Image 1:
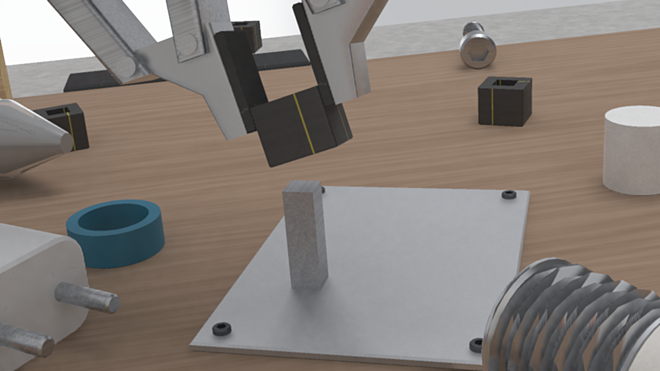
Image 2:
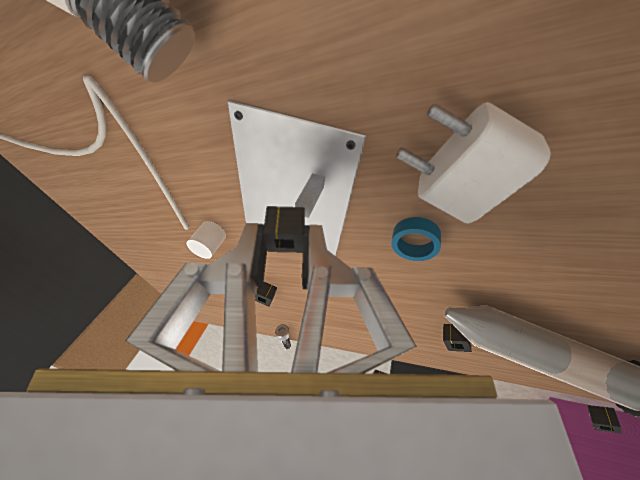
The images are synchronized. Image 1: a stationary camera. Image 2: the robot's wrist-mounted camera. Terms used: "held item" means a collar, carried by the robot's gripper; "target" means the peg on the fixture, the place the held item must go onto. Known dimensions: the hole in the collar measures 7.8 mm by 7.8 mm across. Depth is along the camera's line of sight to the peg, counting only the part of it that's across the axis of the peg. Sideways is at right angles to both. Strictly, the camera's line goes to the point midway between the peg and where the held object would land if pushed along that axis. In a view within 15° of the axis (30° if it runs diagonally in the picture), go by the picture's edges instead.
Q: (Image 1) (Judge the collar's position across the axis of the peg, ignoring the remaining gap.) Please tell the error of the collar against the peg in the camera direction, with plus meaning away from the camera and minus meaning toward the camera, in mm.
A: -3.6 mm
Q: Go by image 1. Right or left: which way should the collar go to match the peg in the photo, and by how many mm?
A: Left, 3.1 mm
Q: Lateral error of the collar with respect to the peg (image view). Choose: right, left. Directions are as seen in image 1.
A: Right
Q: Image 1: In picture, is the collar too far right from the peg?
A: Yes
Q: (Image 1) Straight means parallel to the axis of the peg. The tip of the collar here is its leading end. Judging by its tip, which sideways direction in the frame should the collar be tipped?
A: Left
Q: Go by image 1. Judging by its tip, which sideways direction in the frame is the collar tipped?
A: Right
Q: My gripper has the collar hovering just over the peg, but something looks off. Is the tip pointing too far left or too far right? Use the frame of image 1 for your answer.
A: Too far right.
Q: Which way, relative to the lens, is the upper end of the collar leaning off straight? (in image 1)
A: Away from the lens
